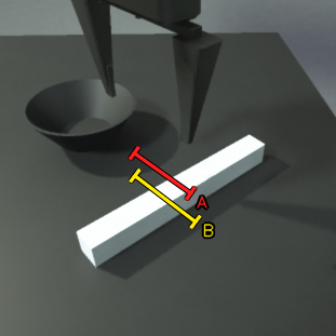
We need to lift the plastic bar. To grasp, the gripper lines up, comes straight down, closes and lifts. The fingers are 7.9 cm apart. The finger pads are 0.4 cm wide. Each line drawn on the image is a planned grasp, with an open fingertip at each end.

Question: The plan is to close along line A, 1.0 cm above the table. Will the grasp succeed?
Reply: No.
